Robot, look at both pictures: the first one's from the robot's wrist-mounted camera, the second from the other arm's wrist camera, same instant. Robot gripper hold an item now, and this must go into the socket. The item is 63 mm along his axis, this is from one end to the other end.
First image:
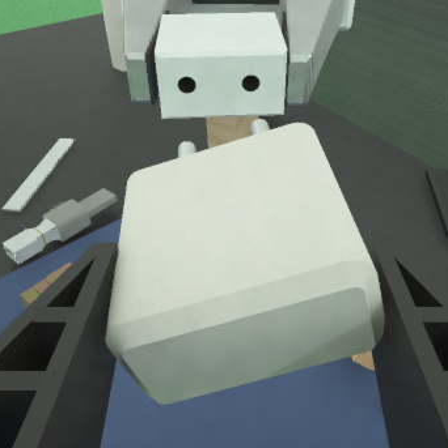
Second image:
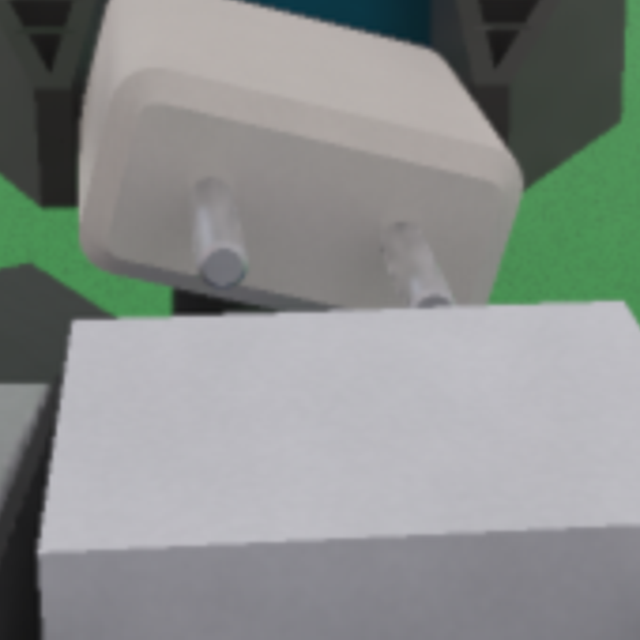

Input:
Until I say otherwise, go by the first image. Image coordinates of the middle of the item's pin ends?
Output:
(222, 136)
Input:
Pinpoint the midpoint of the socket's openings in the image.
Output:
(218, 84)
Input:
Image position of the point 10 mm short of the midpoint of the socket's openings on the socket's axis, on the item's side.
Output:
(219, 99)
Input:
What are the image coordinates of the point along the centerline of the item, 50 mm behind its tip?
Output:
(243, 285)
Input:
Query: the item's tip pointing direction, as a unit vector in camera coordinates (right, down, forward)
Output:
[-0.11, -0.60, 0.80]
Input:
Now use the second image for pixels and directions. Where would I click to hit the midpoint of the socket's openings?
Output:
(364, 432)
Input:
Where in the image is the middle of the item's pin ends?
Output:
(329, 290)
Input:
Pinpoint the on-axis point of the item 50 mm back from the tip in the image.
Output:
(276, 126)
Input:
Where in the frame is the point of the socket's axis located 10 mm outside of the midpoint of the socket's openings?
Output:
(352, 377)
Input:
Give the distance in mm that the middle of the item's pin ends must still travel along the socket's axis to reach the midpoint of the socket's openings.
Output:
30 mm
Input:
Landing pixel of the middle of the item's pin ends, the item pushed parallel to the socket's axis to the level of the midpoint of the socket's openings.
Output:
(360, 435)
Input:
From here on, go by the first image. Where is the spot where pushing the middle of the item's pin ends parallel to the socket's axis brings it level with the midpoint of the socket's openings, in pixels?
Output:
(219, 84)
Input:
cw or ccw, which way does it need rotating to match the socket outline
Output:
cw
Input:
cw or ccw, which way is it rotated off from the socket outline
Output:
ccw
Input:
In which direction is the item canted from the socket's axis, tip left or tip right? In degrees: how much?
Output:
Left, 3 degrees
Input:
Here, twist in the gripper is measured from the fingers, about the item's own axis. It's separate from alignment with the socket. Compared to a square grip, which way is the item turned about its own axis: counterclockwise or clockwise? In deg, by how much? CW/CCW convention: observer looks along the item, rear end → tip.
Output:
Counterclockwise, 16 degrees
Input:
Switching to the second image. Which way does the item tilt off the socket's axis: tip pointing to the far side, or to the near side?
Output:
Far side
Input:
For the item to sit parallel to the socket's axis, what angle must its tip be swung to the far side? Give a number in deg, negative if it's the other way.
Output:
-2
